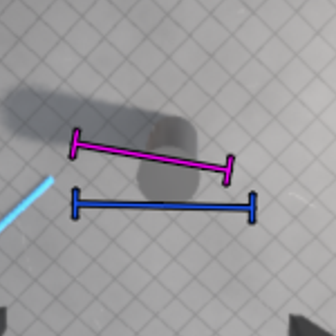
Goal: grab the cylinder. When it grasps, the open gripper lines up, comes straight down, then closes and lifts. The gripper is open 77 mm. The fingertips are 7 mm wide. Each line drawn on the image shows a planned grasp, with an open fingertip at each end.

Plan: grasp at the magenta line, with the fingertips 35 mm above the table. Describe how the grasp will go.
It's held firmly, and lifts cleanly.
